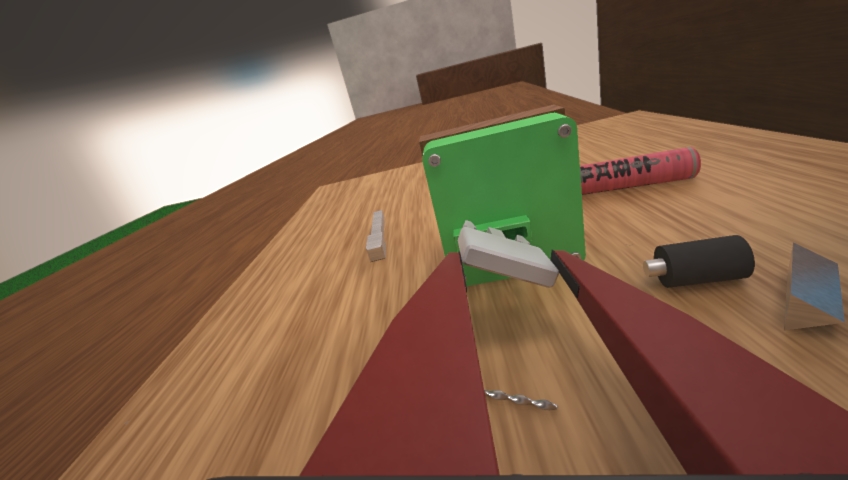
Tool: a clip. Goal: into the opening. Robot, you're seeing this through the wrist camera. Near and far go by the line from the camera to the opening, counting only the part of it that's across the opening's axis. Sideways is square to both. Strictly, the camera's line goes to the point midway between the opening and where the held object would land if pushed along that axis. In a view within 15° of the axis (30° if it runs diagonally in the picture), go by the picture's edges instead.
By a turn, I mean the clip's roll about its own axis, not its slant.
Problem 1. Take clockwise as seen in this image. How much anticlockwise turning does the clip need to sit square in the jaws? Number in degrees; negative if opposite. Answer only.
17.5
